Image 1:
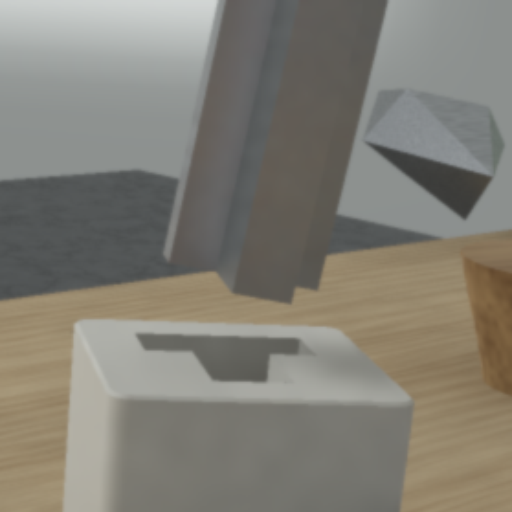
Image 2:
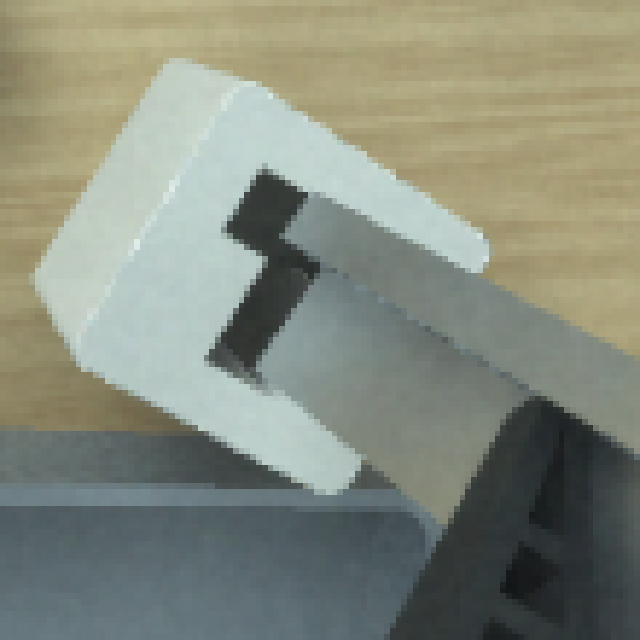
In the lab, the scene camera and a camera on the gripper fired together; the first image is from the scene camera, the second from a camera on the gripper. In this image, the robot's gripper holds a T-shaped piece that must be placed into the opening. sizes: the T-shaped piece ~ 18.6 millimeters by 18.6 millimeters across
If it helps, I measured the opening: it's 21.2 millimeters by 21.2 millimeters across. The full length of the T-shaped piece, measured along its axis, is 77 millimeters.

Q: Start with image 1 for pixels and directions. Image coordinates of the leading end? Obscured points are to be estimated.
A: [248, 282]
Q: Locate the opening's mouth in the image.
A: [234, 357]
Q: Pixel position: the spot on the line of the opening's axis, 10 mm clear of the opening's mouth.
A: [242, 275]
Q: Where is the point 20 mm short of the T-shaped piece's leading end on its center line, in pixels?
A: [287, 114]
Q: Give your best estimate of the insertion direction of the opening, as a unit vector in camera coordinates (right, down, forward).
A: [-0.07, 0.94, 0.33]
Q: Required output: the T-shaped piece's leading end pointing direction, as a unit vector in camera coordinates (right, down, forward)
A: [-0.20, 0.93, 0.29]
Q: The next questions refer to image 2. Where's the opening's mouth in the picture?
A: [292, 299]
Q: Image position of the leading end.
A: [329, 311]
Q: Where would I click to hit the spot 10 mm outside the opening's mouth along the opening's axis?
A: [317, 318]
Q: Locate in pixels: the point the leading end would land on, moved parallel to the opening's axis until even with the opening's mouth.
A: [306, 294]
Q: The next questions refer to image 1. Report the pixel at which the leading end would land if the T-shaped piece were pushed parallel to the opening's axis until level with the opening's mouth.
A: [241, 355]
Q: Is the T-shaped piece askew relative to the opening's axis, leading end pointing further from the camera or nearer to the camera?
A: nearer
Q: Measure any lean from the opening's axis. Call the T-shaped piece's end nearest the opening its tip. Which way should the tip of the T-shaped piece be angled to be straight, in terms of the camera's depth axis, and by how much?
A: Away from the camera, 3°
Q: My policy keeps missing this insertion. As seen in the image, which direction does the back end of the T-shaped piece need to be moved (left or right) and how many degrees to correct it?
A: Left, 7 degrees
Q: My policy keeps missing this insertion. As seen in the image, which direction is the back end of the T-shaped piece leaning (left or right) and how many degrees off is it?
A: Right, 7 degrees
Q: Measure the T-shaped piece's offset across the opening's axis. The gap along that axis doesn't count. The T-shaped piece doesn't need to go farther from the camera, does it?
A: No, it doesn't.
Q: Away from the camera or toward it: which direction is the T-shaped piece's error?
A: Away from the camera.
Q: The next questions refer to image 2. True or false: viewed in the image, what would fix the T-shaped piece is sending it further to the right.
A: False
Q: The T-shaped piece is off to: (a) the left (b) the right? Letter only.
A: b
